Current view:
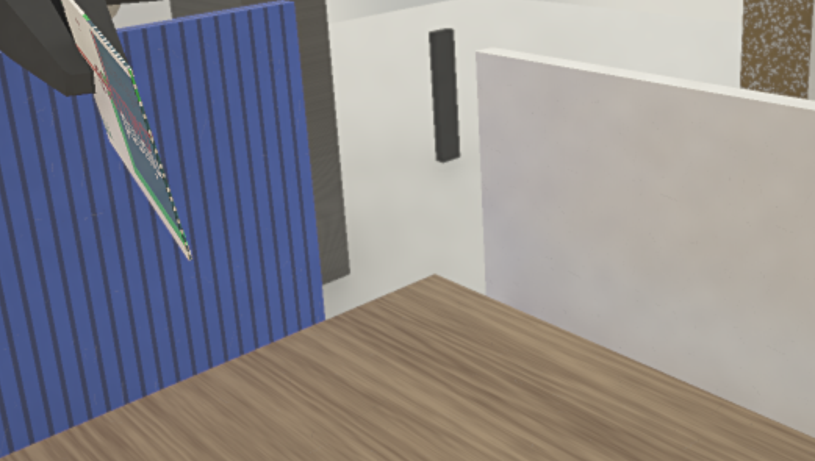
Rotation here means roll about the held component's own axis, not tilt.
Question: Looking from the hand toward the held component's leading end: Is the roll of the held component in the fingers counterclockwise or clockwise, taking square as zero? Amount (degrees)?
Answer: 12° clockwise
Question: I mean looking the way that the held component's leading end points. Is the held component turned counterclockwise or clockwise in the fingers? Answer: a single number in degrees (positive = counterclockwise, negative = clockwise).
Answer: -12
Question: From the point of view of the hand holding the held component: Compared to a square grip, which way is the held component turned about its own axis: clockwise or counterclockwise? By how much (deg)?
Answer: 12° clockwise
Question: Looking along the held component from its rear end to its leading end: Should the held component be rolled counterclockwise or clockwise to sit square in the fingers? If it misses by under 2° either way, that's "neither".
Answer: Counterclockwise
